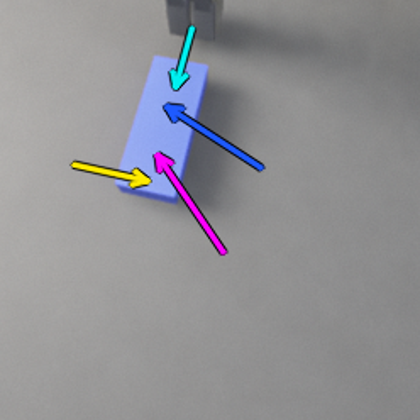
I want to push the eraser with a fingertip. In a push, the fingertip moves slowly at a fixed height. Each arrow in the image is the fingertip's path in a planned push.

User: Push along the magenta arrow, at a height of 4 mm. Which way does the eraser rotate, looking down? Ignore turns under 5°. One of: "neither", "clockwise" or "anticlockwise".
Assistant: clockwise

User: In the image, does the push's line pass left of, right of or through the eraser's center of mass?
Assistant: Left of it

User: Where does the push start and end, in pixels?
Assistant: From (223, 252) to (157, 155)
